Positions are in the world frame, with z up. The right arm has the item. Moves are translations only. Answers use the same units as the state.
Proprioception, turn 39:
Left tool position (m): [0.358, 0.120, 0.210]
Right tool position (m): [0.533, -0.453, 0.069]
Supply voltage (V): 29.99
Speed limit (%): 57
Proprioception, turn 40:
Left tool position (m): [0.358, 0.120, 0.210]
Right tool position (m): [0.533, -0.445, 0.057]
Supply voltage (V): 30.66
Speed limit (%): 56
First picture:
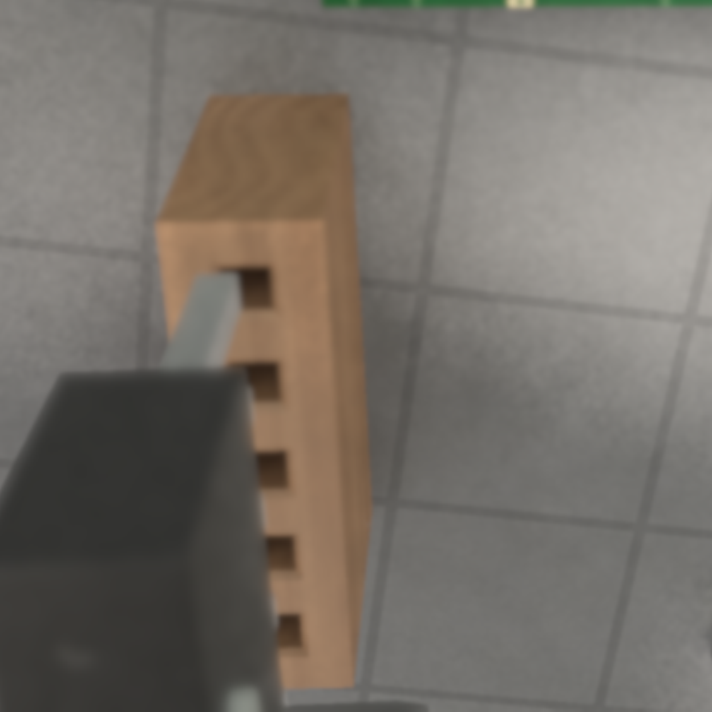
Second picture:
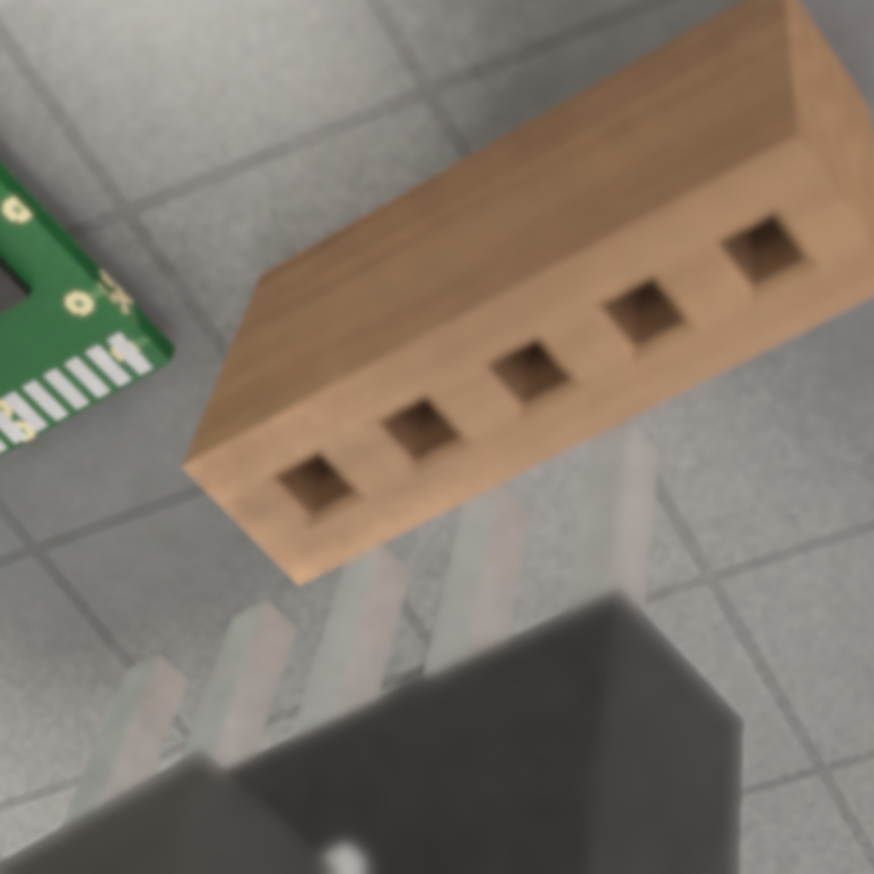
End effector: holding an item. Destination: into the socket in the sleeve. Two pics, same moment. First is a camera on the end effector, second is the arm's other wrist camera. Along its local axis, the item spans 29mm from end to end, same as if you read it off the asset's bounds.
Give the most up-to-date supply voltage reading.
30.66 V
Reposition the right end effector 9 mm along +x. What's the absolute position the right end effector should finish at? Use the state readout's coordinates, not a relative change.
[0.542, -0.445, 0.057]
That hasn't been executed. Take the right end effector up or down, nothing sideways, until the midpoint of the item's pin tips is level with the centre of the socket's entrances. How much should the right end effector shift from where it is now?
[0.000, 0.000, -0.012]
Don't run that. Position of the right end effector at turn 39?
[0.533, -0.453, 0.069]
